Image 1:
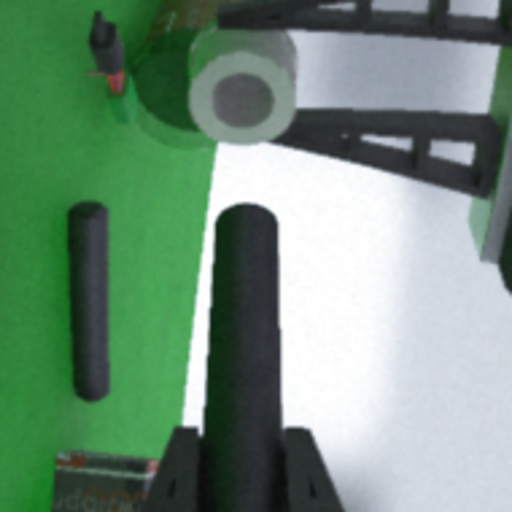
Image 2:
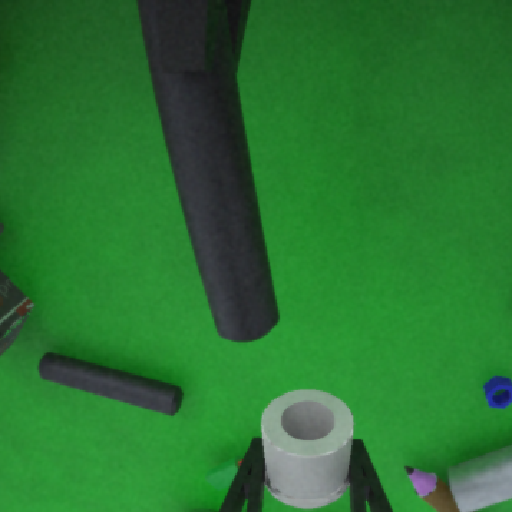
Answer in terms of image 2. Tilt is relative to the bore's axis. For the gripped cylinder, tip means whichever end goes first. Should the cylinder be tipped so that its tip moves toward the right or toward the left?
Its tip should move toward the left.
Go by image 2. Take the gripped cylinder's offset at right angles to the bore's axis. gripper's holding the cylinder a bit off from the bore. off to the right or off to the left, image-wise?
to the left
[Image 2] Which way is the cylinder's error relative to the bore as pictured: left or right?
Left
